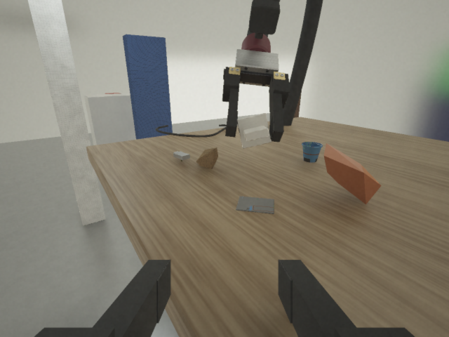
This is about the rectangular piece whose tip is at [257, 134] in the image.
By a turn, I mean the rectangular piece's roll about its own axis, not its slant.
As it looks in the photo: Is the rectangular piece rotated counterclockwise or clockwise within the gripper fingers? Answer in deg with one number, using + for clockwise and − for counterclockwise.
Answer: -20
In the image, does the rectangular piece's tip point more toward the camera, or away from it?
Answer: toward
